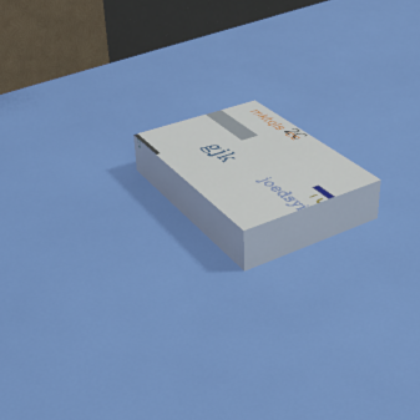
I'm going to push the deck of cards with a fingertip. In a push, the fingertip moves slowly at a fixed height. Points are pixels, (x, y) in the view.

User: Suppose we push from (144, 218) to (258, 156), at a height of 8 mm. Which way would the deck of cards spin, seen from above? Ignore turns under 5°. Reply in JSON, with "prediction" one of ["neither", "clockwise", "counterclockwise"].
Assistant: {"prediction": "clockwise"}
